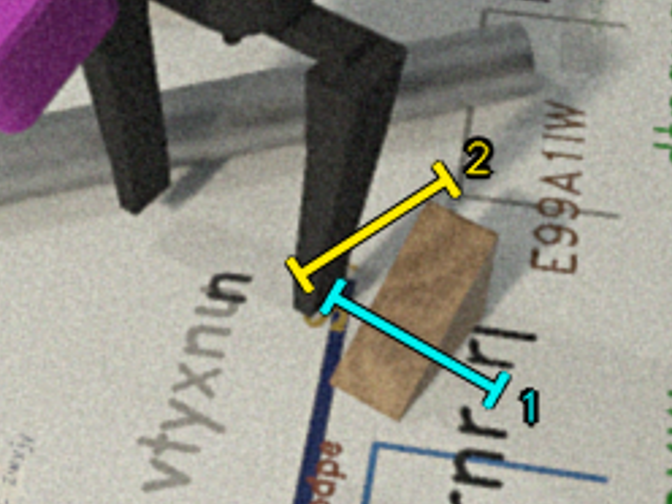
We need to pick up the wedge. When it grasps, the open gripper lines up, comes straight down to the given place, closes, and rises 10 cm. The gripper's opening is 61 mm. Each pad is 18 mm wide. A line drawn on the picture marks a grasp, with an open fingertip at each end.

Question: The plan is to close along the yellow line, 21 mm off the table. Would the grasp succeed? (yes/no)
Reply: no
